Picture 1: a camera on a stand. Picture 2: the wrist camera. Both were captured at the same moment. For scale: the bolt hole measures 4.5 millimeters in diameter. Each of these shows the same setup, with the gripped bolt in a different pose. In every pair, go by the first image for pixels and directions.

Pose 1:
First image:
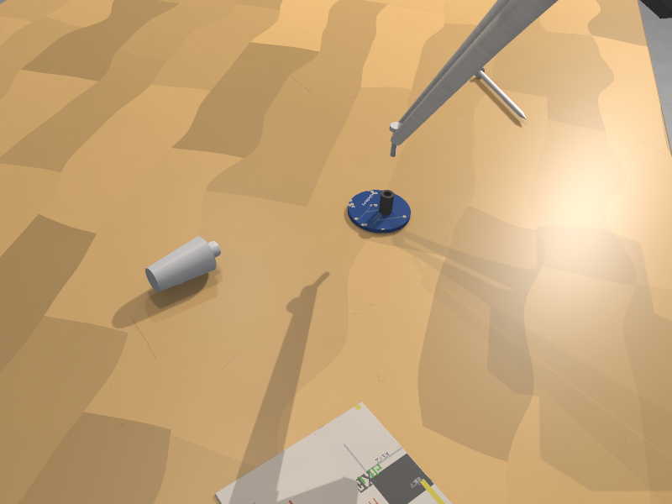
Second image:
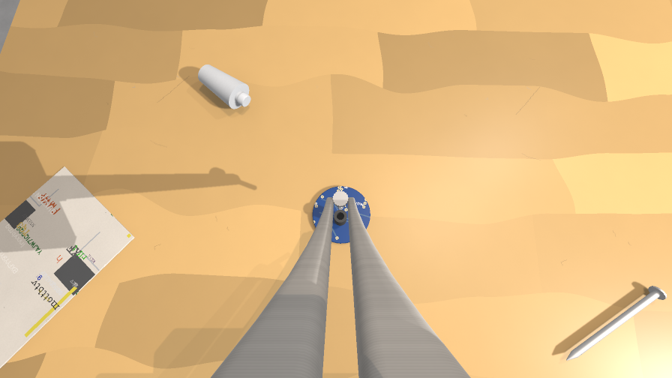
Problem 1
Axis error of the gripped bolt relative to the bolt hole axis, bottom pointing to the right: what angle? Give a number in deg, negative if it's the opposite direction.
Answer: 0
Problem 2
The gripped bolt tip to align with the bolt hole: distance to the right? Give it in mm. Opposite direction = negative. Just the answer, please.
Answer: 0.0
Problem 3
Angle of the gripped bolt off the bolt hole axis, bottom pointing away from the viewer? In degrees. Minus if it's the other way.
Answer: 0
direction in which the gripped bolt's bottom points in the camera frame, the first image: [-0.05, 0.73, 0.68]
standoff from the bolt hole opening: 25.7 mm

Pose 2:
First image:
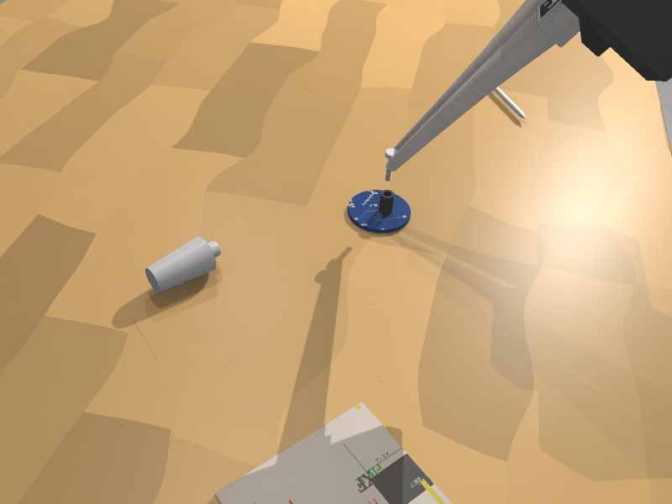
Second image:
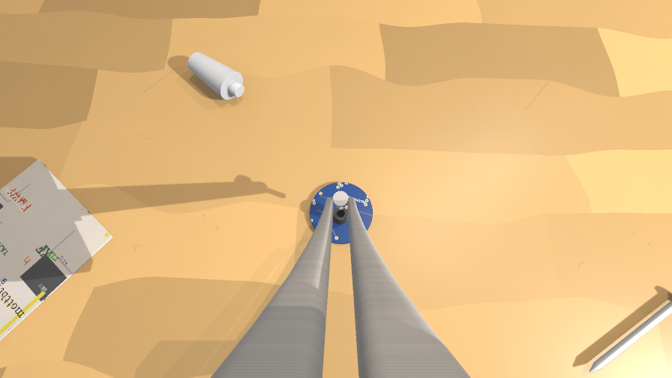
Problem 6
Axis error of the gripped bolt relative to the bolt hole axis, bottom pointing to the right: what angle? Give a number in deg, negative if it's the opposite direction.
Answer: -2
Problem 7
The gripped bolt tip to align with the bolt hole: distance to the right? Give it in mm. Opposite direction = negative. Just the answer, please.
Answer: 1.1
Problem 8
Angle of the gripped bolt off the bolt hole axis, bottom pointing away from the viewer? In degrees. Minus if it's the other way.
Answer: 1
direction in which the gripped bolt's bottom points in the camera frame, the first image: [-0.08, 0.71, 0.70]
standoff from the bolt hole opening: 9.8 mm

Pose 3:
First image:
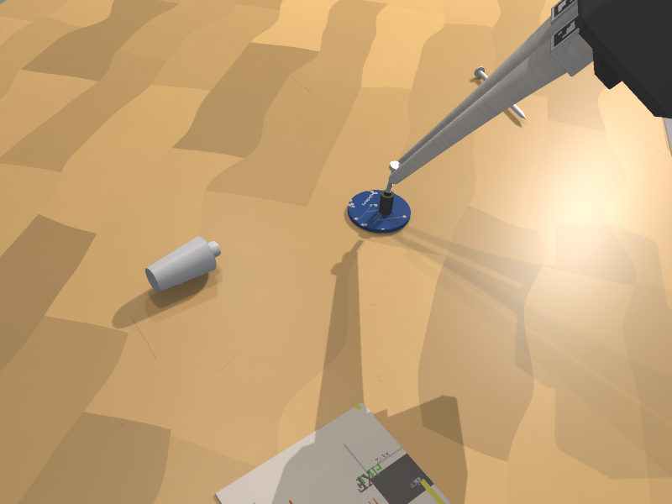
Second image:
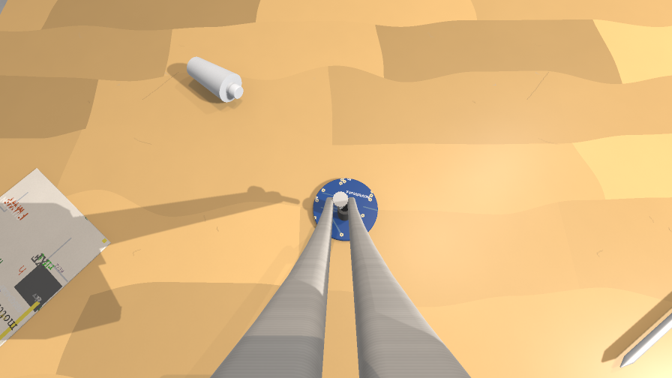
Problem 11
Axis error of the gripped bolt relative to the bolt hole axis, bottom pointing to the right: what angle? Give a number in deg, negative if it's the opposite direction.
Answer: -8
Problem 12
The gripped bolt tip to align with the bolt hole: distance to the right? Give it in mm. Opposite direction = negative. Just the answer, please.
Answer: 0.1
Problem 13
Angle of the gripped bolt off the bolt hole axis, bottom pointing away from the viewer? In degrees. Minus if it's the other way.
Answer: 1
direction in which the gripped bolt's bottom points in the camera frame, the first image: [-0.19, 0.69, 0.70]
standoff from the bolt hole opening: 3.3 mm

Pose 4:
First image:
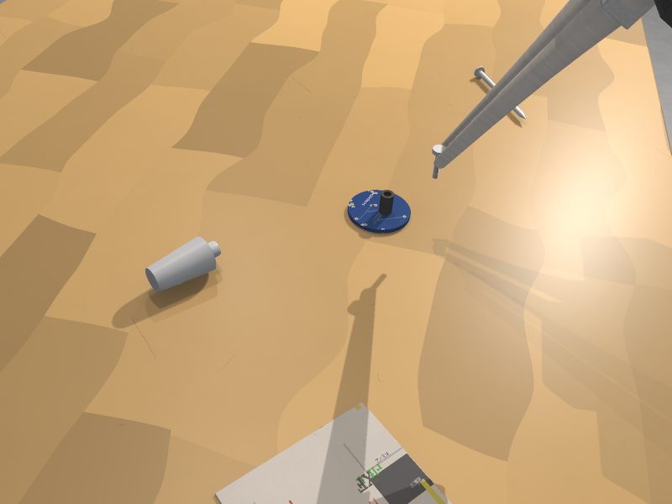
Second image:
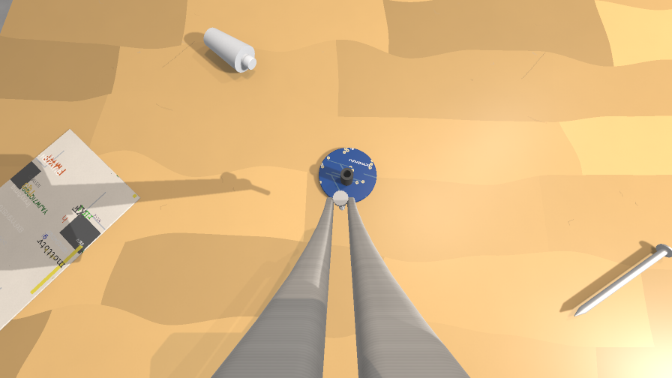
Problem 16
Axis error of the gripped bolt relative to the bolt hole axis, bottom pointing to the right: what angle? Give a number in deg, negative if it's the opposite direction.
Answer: 2
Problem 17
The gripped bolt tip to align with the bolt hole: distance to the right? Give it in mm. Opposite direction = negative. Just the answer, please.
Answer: -23.9
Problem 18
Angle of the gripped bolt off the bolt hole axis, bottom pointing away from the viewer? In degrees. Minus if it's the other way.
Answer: 2
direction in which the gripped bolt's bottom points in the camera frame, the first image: [-0.02, 0.70, 0.71]
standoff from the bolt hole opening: 18.8 mm
